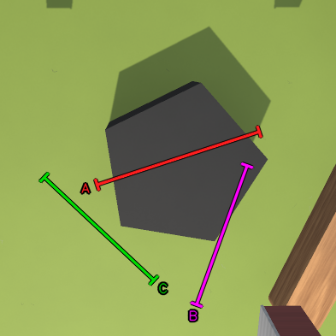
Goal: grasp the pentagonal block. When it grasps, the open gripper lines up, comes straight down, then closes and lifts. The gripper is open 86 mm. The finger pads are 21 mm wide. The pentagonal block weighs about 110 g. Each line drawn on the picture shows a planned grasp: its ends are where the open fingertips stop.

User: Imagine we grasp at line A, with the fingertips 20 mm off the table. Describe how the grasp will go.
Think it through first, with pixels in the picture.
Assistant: Open fingertips: (97, 184) and (259, 131)
Way in: clear.
The fingers overlap it by 10 mm from their tips.
Width at the pads: 75 mm
Once gripped, the pads press on it about 20° from head-on.
Weight: about 110 g
Center of mass: (178, 163), 4 mm horizontally from the middle of where it's gripped
The pads can hold that.
Answer: It's held firmly, and lifts cleanly.
